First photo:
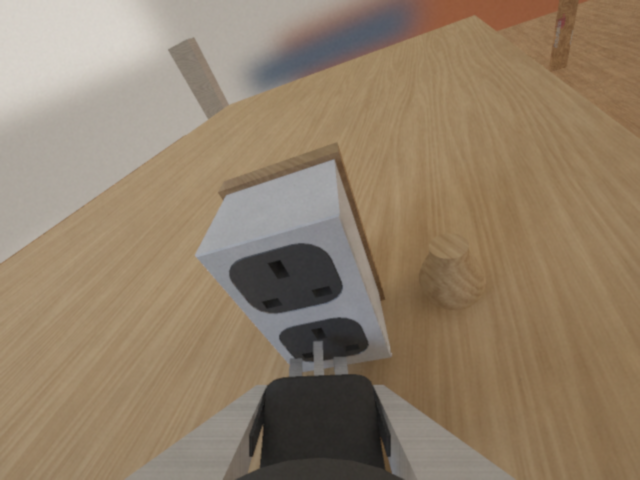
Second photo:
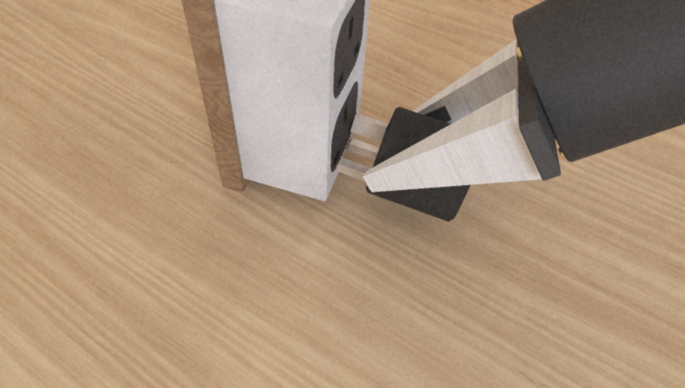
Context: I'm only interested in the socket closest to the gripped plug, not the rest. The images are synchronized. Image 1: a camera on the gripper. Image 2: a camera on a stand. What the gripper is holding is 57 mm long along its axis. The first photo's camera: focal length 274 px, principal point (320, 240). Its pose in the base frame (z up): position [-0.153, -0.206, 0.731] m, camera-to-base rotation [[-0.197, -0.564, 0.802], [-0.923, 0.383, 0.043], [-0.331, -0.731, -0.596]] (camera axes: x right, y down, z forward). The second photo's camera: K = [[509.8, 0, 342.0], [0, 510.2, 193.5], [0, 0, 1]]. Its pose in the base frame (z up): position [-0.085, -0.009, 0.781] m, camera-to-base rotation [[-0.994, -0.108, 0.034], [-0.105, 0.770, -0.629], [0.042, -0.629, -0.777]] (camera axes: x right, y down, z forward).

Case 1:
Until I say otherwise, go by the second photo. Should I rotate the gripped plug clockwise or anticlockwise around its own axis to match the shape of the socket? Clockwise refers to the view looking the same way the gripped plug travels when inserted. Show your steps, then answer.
Across its tip, its midline runs from (342, 156) to (355, 114)
Matched to the socket, that would run from (344, 152) to (352, 118)
So it's rolled about 19° clockwise
Answer: anticlockwise
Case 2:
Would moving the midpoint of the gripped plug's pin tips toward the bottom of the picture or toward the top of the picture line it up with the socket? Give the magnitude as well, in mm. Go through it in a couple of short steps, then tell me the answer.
Tip at (348, 136), socket at (344, 127)
Gap along the axis ≈ 3.1 mm
Pushed straight in, it lands at (342, 134)
Its miss has a component of 7.9 px toward the bottom of the picture
Scale that way ≈ 2.16 px/mm
Offset = 7.9 / 2.16 = 3.7 mm
Answer: 3.7 mm up
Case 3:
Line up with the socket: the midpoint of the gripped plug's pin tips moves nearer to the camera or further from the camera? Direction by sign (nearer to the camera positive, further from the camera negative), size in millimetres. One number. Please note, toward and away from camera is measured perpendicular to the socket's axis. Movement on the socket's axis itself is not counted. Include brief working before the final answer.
The second photo: tip at (348, 136), socket at (344, 127)
The first photo: tip at (317, 350), socket at (324, 341)
Let g be the gap along the axis, d the offset away from the second photo's camera, and s the offset downward in the second photo
s ≈ 3.6 mm
In the second photo it looks 2.7 mm out along the axis: 0.98 g + 0.19 d = 2.7
In the first photo it looks -3.2 mm across the axis (right is positive): 0.89 d - 0.45 s = -3.2
Solving: g = 3.1 mm, d = -1.8 mm
Answer: -1.8
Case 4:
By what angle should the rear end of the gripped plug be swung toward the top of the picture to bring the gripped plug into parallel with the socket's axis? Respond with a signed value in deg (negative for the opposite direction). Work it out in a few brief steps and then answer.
Tip at (348, 136)
20 mm back along its center line: (389, 150)
If it were straight, that would be at (390, 146)
The difference has a component of 3.7 px toward the bottom of the picture
At about 2.19 px/mm, that's 3.7 / 2.19 = 1.7 mm
Its rear end leans asin(1.7 / 20) = 5° that way, so its tip points toward the top of the picture
Answer: 5
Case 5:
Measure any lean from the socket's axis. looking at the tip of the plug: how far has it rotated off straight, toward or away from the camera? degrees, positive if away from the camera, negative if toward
-5°
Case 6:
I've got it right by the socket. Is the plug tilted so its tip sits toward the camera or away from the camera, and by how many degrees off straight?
Tip toward the camera, 5°
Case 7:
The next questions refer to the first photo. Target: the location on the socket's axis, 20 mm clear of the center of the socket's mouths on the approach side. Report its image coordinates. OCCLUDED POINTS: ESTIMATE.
(325, 385)
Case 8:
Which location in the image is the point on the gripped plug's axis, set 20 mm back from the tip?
(319, 397)
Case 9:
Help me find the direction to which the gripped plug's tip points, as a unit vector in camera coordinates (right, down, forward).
[-0.04, -0.72, 0.70]
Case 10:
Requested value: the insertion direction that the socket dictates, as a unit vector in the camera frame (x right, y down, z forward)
[0.00, -0.63, 0.78]
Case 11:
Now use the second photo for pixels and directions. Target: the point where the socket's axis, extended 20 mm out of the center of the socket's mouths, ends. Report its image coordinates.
(385, 137)
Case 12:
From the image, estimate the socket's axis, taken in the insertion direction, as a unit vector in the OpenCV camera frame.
[-0.95, -0.27, 0.16]
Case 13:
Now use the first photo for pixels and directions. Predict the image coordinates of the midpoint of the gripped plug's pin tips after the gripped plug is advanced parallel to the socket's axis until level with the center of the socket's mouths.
(317, 344)
